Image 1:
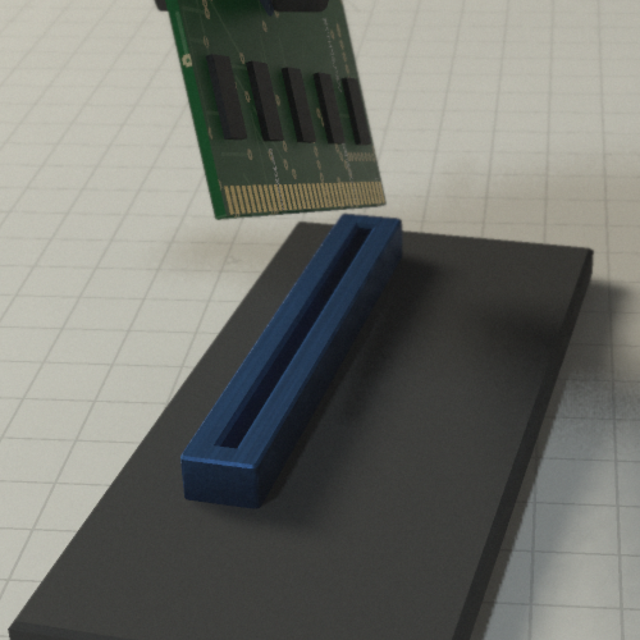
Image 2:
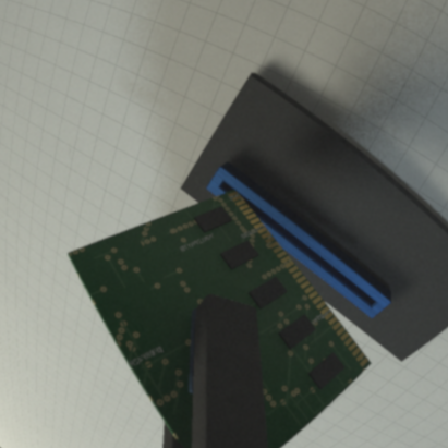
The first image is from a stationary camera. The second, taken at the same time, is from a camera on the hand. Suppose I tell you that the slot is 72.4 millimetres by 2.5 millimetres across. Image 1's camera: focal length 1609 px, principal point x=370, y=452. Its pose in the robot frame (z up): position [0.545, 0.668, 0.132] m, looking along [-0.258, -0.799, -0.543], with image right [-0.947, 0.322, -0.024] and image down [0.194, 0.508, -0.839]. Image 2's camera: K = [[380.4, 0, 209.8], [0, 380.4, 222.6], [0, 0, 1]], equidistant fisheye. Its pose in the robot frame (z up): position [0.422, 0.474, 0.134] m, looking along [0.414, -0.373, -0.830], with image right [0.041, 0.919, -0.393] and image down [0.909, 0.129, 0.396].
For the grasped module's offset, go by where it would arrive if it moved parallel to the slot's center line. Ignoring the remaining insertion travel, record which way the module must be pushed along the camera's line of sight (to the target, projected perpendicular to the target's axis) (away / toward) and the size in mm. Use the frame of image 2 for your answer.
Away, 2.1 mm
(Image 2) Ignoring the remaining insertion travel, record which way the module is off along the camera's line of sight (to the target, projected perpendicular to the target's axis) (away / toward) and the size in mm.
Toward, 2.1 mm
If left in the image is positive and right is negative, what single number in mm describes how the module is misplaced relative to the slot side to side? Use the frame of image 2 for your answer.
-3.4 mm
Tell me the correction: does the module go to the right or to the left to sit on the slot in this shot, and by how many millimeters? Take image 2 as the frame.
To the left, 3.4 millimeters
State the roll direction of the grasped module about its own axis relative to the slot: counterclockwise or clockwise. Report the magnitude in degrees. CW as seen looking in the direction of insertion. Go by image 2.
Counterclockwise, 1 degree
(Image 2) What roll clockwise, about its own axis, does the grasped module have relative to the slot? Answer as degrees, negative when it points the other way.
-1
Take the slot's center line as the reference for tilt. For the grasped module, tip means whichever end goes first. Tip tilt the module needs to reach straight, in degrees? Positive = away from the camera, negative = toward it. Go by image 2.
+11°
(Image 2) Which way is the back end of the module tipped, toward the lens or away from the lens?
Away from the lens
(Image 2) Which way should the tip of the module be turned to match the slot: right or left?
Left
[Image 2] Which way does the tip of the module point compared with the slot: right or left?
Right
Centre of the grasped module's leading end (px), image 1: x=313, y=211
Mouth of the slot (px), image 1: x=304, y=322
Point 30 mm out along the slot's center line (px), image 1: x=295, y=139
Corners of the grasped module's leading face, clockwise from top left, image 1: x=219, y=220, x=231, y=217, x=384, y=205, x=375, y=207
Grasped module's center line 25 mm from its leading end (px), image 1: x=275, y=41
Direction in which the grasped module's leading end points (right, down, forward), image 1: [0.21, 0.97, 0.11]
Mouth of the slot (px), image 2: x=301, y=246
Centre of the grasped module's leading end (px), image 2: x=301, y=273
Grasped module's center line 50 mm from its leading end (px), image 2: x=166, y=353
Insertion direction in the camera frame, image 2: [0.39, -0.40, 0.83]
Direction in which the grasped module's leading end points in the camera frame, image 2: [0.78, -0.32, 0.53]
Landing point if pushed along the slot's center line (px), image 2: x=311, y=244
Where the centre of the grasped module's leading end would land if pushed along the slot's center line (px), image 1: x=319, y=331
